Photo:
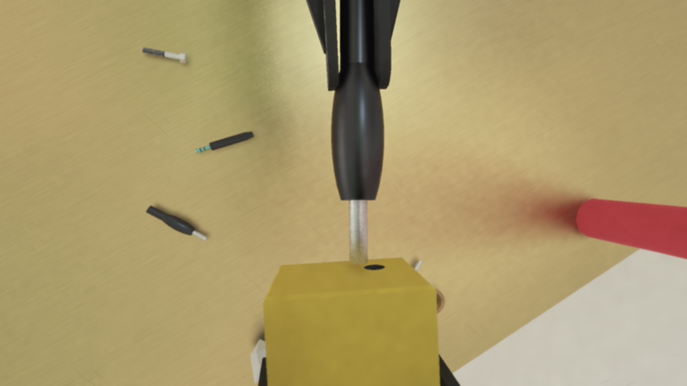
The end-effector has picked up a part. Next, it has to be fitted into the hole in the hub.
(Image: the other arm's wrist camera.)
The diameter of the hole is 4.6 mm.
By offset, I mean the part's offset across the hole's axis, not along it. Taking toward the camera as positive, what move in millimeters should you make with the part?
-2 mm

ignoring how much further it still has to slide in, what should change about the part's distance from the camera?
make it farther

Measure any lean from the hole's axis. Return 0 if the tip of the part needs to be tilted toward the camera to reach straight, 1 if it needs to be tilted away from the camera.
1

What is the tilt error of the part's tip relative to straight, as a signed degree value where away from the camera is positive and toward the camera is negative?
-4.2°

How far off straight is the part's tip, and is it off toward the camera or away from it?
4.2°, toward the camera

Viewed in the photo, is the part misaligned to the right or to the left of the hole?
Left

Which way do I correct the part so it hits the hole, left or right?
right

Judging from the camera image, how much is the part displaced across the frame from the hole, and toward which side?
3 mm toward the left

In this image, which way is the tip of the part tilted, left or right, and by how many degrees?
Left, 2.2 degrees

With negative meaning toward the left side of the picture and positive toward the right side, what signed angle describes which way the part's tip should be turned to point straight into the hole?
+2.2°

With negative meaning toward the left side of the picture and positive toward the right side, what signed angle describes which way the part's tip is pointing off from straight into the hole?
-2.2°
